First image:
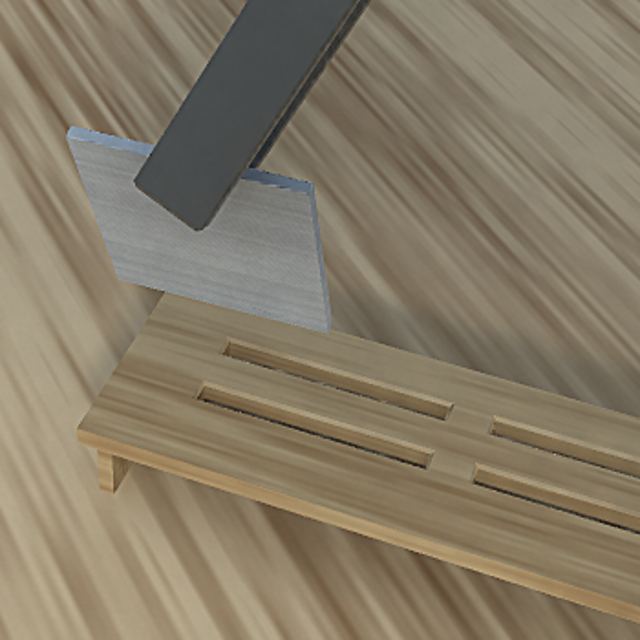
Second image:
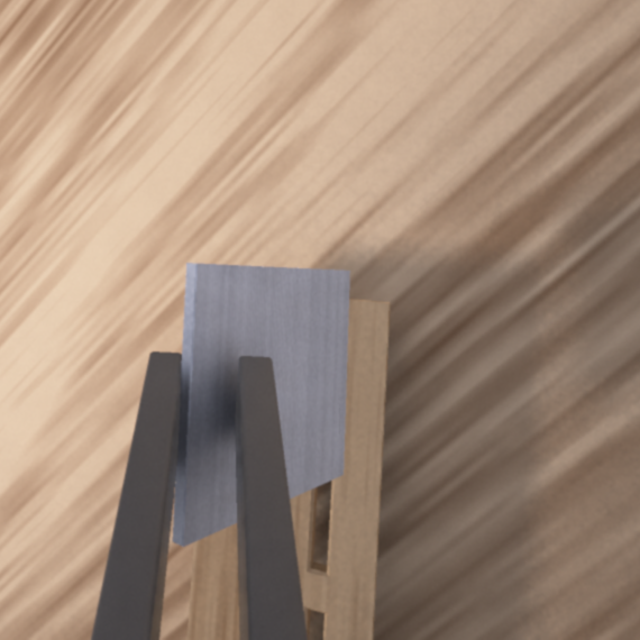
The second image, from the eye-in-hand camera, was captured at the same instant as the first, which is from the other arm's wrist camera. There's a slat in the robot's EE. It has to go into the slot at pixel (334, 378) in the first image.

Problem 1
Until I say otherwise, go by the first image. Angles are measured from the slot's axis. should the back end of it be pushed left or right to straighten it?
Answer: right
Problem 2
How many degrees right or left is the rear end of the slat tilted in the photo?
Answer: 7° left.
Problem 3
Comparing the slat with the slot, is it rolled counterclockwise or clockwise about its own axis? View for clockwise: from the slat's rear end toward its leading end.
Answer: Counterclockwise
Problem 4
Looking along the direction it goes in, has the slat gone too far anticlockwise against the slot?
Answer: Yes
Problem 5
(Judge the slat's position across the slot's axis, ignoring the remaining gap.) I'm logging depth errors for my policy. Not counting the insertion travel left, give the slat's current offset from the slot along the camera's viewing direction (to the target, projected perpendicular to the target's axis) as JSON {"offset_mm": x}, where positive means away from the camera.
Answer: {"offset_mm": 11}
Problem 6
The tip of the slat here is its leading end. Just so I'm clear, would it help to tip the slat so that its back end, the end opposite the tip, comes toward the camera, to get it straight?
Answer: No
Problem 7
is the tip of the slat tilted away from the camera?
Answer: yes
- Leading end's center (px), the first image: (223,301)
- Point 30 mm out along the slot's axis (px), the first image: (345,256)
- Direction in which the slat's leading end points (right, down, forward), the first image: [0.09, 0.51, 0.85]
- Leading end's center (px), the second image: (342,370)
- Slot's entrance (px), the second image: (323,471)
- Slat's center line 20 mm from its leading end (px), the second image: (289,380)
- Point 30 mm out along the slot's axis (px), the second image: (293,523)
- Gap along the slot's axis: 7 mm
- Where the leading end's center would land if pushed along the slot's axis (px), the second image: (347,365)
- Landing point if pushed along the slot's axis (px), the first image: (223,329)
